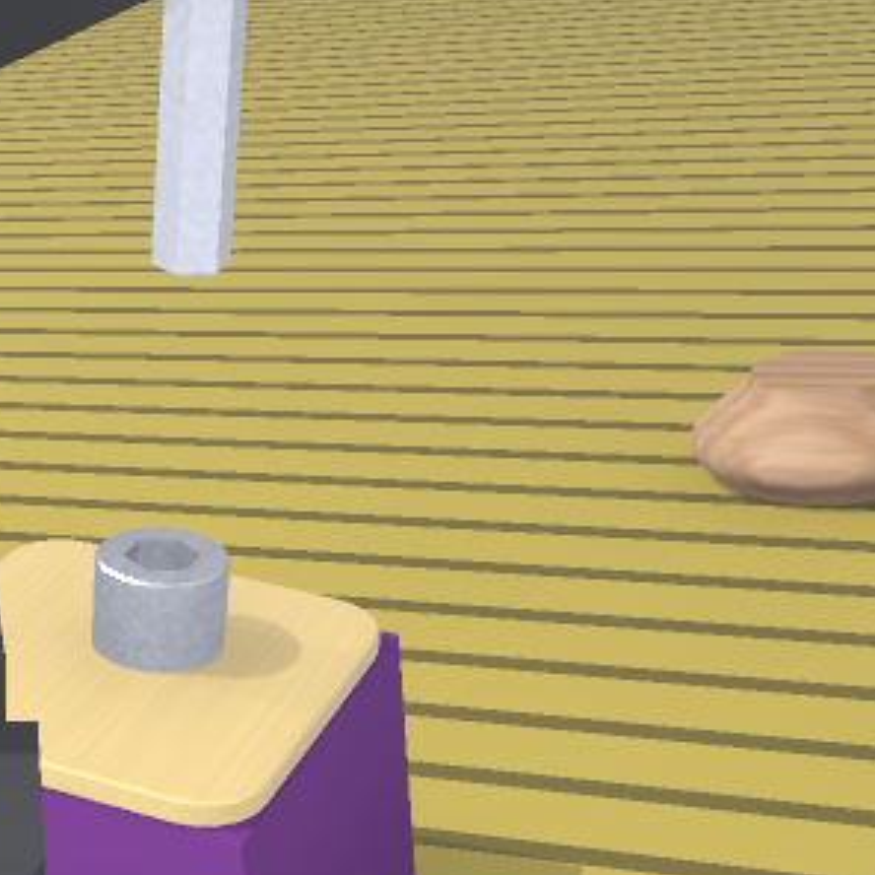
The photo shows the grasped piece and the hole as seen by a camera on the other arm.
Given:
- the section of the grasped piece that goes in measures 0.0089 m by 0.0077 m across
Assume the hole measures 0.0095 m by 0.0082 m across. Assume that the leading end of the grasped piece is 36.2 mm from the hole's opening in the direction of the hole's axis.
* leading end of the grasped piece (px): [190, 267]
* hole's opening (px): [162, 554]
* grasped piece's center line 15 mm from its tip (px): [198, 136]
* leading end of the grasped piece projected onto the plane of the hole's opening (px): [174, 556]
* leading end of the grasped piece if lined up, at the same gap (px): [178, 265]
